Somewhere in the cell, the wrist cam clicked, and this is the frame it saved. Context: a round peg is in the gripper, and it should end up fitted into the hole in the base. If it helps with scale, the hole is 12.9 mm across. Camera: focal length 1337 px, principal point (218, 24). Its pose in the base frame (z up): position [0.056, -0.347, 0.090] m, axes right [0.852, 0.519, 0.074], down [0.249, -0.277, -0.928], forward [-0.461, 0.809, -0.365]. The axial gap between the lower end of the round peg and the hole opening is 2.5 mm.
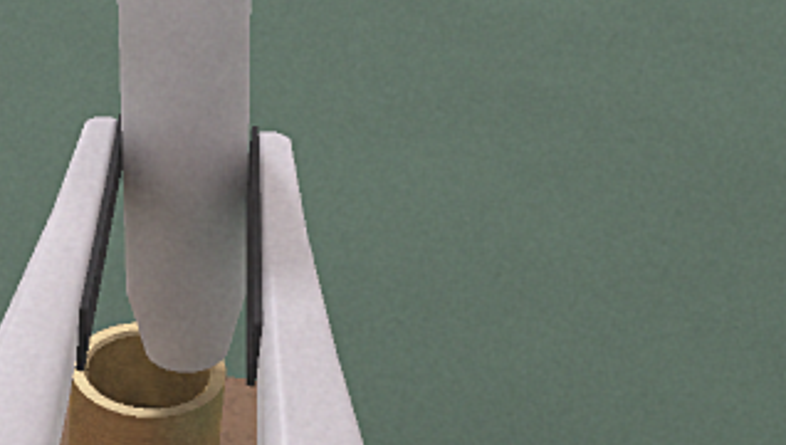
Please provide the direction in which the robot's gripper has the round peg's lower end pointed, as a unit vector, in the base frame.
[0.06, 0.04, -1.00]
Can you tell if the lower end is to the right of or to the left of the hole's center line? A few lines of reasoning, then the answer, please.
Lower end at (187, 346), hole at (148, 367)
Gap along the axis ≈ 2.5 mm
Pushed straight in, it lands at (185, 367)
Its miss has a component of 36.6 px to the right
Scale that way ≈ 9.53 px/mm
Offset = 36.6 / 9.53 = 3.8 mm
Answer: Right
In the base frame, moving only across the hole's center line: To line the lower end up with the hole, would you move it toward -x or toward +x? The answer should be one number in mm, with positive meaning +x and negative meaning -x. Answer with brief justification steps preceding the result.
Move to the right ≈ -3.8 mm, along [0.86, 0.51, 0.00]
Move further from the camera ≈ -0.4 mm, along [-0.51, 0.86, 0.00]
x: -3.8 × 0.86 + -0.4 × -0.51 = -3.1 mm
Answer: -3.1
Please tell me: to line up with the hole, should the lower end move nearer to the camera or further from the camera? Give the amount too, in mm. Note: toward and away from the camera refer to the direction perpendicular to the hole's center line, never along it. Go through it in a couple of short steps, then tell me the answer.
Lower end at (187, 346), hole at (148, 367)
Gap along the axis ≈ 2.5 mm
Pushed straight in, it lands at (185, 367)
Its miss has a component of 2.6 px further from the camera
Scale that way ≈ 5.77 px/mm
Offset = 2.6 / 5.77 = 0.5 mm
Answer: Nearer, 0.5 mm
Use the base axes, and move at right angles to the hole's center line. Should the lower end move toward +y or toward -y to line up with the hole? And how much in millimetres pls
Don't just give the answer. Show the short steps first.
Move to the right ≈ -3.8 mm, along [0.86, 0.51, 0.00]
Move further from the camera ≈ -0.4 mm, along [-0.51, 0.86, 0.00]
y: -3.8 × 0.51 + -0.4 × 0.86 = -2.3 mm
Answer: -y, 2.3 mm
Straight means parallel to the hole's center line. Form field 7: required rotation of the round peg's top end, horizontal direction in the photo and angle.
Right, 4°
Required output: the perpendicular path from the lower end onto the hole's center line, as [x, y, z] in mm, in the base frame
[-3.1, -2.4, 0.0]
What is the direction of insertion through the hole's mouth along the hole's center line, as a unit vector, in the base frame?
[0.00, 0.00, -1.00]
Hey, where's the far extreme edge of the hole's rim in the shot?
(152, 331)
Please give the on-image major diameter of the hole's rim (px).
123 px
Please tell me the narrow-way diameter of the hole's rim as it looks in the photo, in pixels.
74 px
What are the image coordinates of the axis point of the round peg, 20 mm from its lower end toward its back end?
(185, 177)
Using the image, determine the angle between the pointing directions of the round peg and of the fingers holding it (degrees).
90°
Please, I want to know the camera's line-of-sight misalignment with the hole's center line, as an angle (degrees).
54°
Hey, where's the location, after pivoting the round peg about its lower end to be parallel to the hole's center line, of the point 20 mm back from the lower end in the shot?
(200, 177)
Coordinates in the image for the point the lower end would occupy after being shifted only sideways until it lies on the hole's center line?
(150, 346)
